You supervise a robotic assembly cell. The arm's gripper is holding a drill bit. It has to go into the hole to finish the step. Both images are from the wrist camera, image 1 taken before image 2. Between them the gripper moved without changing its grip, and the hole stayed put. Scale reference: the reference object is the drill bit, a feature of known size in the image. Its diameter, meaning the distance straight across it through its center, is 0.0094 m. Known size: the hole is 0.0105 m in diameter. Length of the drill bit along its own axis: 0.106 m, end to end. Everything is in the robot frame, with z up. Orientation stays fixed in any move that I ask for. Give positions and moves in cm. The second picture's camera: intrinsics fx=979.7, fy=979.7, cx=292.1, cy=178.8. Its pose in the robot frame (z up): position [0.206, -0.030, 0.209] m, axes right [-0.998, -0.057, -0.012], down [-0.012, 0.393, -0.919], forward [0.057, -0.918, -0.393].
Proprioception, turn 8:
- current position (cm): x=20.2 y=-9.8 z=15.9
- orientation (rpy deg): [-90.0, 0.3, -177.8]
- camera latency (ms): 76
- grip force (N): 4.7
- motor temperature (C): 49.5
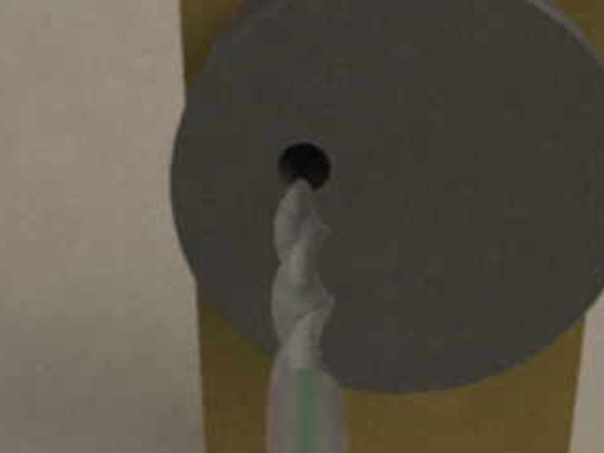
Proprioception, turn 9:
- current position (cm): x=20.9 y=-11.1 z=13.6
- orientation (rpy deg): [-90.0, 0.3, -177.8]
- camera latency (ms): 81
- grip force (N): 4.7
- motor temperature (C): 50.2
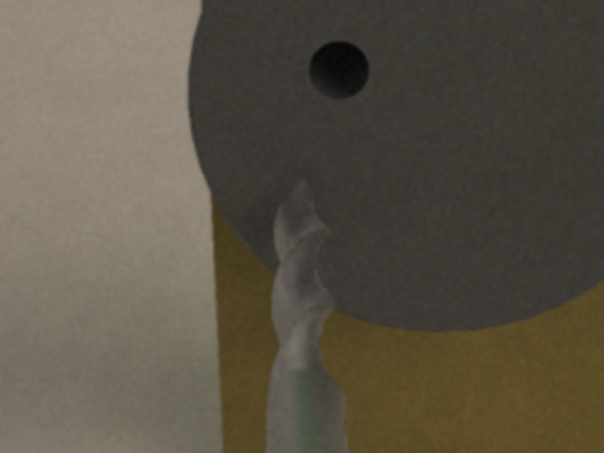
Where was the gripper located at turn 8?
x=20.2 y=-9.8 z=15.9
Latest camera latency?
81 ms
